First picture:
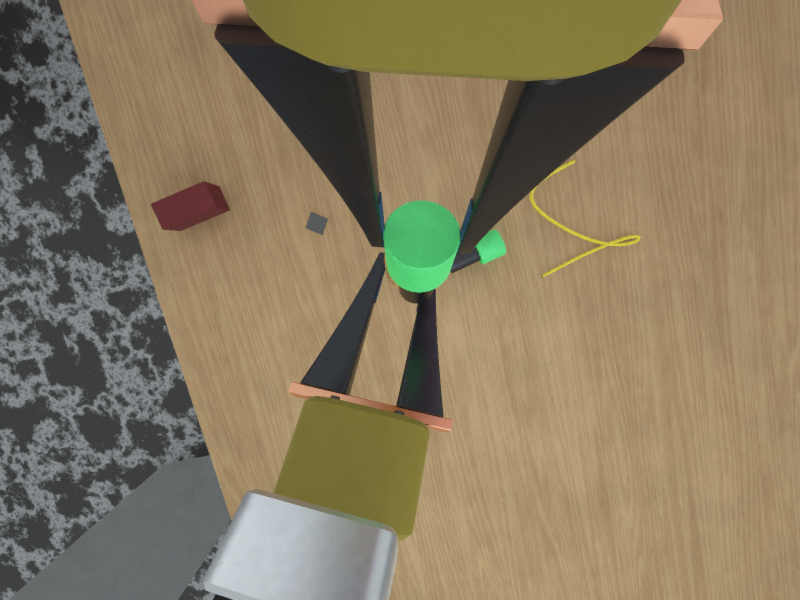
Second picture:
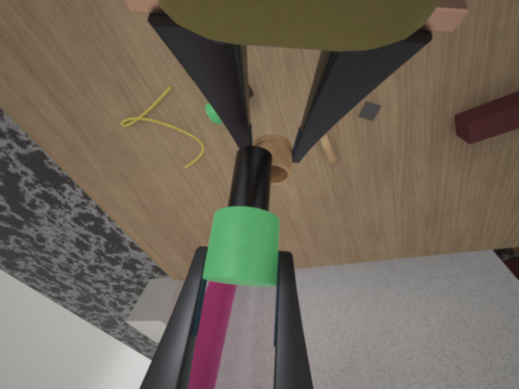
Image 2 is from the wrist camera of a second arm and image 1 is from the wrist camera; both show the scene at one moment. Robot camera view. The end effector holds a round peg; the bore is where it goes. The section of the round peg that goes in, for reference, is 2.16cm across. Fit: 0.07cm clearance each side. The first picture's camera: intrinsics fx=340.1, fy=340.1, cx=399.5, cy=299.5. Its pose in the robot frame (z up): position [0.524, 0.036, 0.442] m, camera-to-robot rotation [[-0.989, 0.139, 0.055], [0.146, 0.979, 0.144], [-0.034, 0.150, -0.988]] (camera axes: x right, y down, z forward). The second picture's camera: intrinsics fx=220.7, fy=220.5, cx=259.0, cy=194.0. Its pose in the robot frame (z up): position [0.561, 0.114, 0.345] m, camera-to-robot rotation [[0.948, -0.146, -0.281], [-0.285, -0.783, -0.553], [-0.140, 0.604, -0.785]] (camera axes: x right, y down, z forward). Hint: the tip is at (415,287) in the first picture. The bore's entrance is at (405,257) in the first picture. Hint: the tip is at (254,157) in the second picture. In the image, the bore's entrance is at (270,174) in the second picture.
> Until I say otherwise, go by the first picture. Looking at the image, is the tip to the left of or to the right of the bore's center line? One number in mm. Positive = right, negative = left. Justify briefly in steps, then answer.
Tip at (415,287), bore at (405,257)
Gap along the axis ≈ 0.2 mm
Pushed straight in, it lands at (415,287)
Its miss has a component of 12.1 px right
Scale that way ≈ 1.58 px/mm
Offset = 12.1 / 1.58 = 7.7 mm
Answer: 7.7

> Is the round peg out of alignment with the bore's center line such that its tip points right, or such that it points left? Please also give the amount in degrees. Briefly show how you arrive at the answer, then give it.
Tip at (415,287)
50 mm back along its center line: (419,252)
If it were straight, that would be at (419,252)
The difference has a component of 0.0 px right
At about 2.06 px/mm, that's 0.0 / 2.06 = 0.0 mm
Its rear end leans asin(0.0 / 50) = 0° that way
Answer: 0 degrees

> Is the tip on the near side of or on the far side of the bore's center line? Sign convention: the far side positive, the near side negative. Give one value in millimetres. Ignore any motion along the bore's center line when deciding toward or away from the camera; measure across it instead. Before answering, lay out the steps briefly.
The first picture: tip at (415,287), bore at (405,257)
The second picture: tip at (254,157), bore at (270,174)
Let g be the gap along the axis, d the offset away from the first picture's camera, and s the offset to the right in the first picture
s ≈ 7.7 mm
In the first picture it looks -18.0 mm out along the axis: 0.41 g + 0.91 d - 0.04 s = -18.0
In the second picture it looks -9.5 mm out along the axis: 0.85 g + 0.52 d + 0.07 s = -9.5
Solving: g = 0.1 mm, d = -19.5 mm
Answer: -19.5

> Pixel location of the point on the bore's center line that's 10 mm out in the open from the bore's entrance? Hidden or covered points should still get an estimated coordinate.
(405,251)

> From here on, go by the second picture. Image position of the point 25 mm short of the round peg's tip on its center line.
(249,195)

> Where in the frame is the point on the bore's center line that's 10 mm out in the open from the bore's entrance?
(269,187)

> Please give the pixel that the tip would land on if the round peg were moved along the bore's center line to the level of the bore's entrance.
(254,157)
